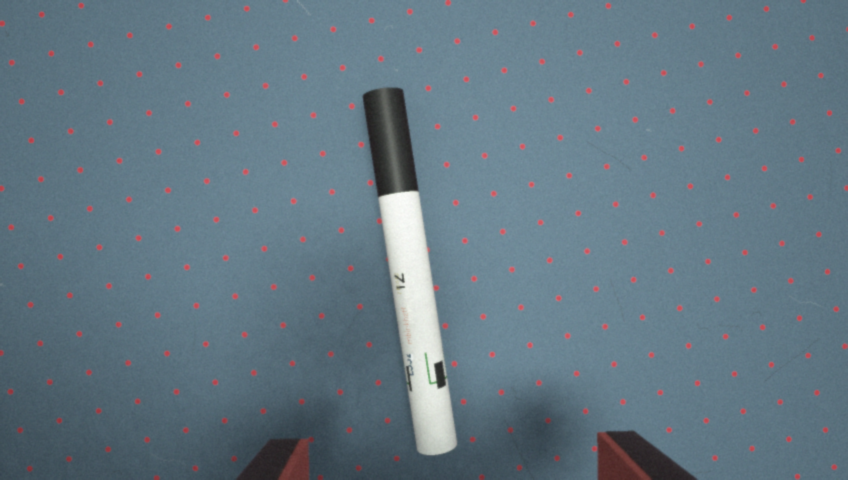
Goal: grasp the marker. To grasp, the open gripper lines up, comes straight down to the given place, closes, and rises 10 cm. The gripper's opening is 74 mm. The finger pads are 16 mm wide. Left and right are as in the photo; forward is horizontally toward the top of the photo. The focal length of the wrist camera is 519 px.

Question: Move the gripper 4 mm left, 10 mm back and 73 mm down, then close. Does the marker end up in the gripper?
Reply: Yes.

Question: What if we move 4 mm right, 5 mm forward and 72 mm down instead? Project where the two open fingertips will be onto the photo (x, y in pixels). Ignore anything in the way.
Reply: [355, 373] and [541, 370]

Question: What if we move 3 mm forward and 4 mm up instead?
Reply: [306, 462] and [602, 455]
